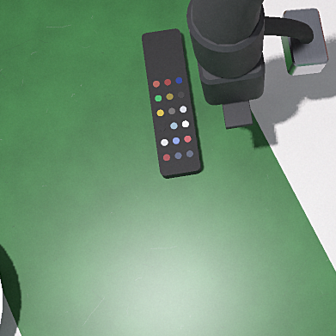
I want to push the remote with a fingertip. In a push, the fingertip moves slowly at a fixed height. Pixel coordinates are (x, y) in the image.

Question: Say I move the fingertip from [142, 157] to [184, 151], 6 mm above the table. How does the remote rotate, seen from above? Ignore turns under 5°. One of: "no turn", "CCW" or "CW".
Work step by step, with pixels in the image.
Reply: In the image, it goes mostly right.
The center of mass is at [171, 102].
The push's line passes below the center of mass.
Pushing right, below the center of mass, turns it counterclockwise.
Answer: CCW
